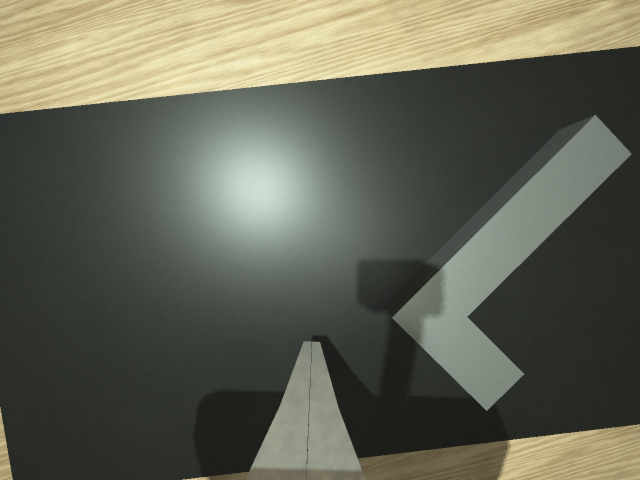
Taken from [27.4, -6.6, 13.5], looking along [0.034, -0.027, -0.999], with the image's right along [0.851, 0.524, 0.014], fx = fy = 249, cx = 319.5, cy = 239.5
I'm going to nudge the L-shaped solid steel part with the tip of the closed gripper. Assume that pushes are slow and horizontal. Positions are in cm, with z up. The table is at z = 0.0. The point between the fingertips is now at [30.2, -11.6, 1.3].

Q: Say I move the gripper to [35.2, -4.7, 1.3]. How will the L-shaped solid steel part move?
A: It slides along with almost no turn.
